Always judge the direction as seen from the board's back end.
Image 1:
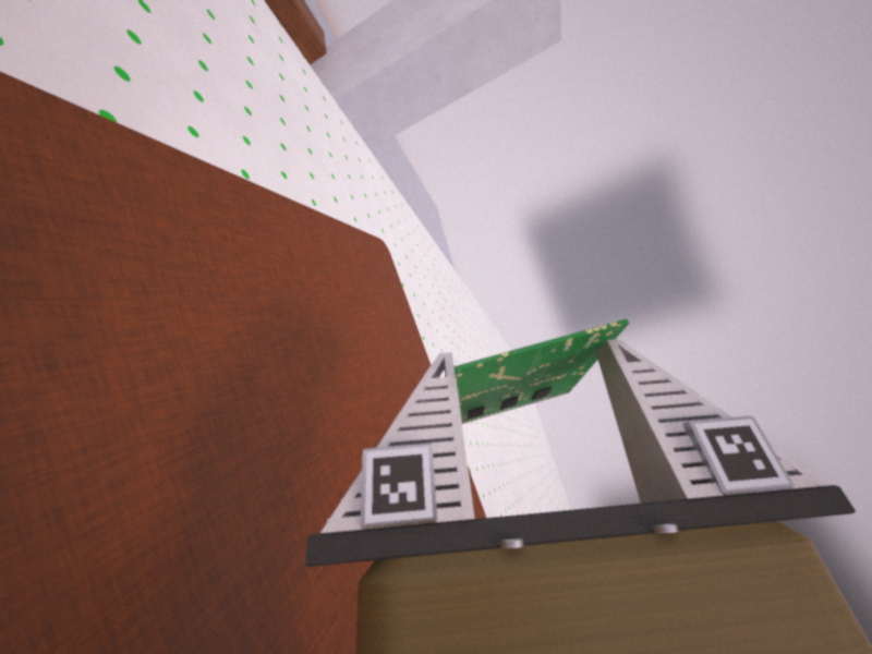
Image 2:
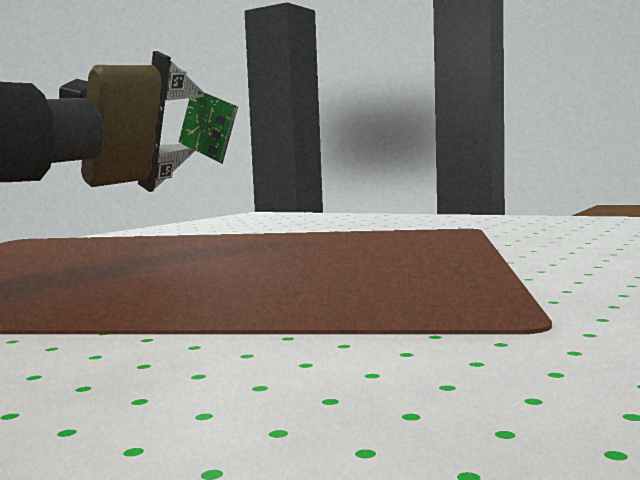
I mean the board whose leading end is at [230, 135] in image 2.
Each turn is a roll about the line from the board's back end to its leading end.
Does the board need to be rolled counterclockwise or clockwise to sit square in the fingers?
Clockwise

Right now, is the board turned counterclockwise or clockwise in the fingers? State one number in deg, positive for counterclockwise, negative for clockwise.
11
